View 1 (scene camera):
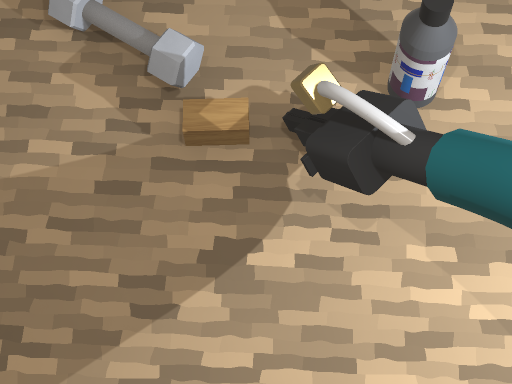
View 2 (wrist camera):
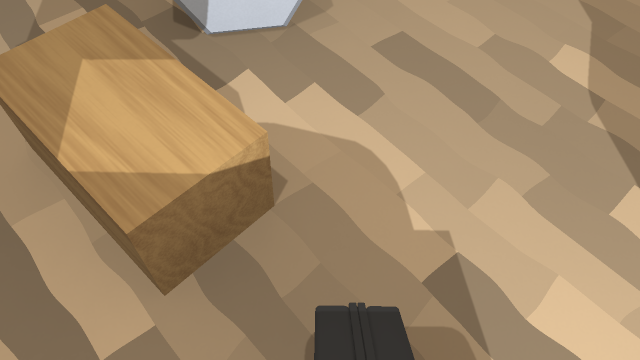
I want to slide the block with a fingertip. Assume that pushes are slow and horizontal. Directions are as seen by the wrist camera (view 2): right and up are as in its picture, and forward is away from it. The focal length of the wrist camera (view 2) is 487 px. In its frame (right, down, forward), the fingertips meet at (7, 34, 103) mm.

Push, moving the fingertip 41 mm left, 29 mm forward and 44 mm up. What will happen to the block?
It slides, and turns counterclockwise by about 15° (seen from above).
